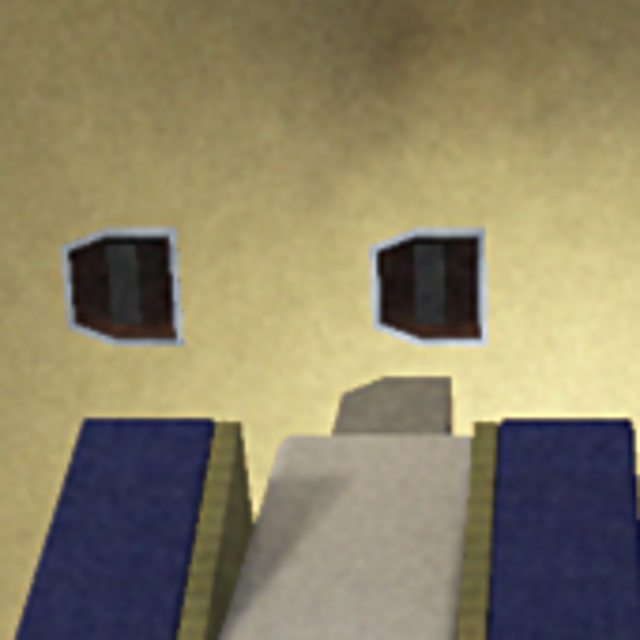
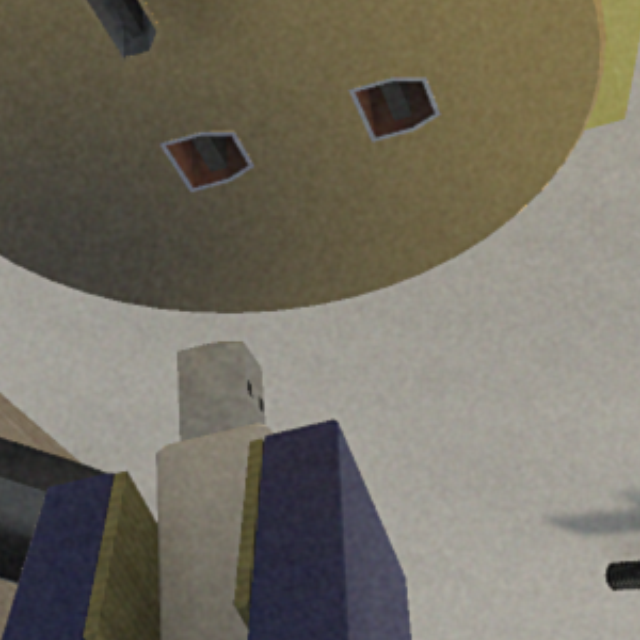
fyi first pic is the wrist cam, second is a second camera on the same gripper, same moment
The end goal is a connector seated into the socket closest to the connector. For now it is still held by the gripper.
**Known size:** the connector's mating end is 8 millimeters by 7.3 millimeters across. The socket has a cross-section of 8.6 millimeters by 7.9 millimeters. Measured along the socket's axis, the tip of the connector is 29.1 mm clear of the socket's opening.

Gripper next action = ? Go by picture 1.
It's lined up and straight, so slide it straight in.
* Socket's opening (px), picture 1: [429, 287]
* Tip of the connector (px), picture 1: [398, 430]
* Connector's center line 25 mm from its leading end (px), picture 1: [365, 600]
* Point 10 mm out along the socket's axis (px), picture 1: [419, 332]
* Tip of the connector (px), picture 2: [221, 360]
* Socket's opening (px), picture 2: [209, 158]
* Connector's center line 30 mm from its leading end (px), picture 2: [234, 610]
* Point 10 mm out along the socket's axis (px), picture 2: [213, 224]
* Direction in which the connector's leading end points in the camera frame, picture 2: [-0.10, -0.85, 0.51]
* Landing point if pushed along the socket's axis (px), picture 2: [210, 159]
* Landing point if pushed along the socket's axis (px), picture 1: [429, 285]
